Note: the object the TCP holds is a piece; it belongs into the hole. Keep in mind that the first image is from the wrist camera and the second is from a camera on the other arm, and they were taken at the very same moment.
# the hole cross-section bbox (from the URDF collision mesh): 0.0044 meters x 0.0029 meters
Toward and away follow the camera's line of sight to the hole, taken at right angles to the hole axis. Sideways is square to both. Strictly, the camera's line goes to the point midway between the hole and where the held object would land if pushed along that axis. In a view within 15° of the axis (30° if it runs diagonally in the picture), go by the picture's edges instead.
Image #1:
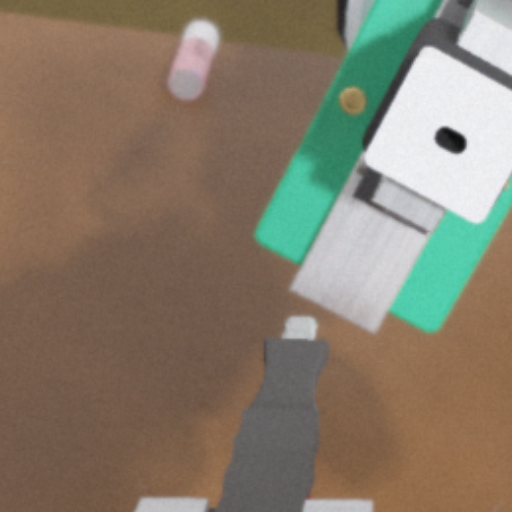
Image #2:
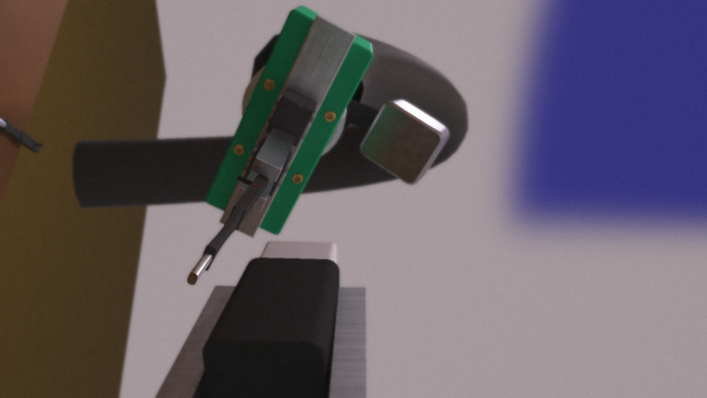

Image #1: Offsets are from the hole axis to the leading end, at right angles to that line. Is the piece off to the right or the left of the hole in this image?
The left
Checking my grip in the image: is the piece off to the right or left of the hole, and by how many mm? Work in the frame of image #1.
Left, 18.1 mm
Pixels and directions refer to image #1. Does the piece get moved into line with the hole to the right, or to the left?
right
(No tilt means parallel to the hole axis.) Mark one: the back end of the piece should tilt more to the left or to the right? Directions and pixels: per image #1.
left
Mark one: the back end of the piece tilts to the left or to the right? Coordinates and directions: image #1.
right
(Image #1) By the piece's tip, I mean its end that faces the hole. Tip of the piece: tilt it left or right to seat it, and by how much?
Right by 5°
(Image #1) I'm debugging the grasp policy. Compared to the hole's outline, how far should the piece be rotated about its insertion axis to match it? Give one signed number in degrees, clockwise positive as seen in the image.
26°
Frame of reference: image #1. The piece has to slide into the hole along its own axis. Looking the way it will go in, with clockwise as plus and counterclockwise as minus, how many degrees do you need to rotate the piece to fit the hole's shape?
+26°
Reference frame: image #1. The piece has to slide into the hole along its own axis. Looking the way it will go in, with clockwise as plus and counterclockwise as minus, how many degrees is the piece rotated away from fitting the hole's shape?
-26°
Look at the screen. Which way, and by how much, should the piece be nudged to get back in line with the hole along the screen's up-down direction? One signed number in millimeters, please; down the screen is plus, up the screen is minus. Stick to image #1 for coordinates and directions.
-21.9 mm
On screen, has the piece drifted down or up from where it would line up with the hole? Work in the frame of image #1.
Down
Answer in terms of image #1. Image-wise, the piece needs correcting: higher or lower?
Higher
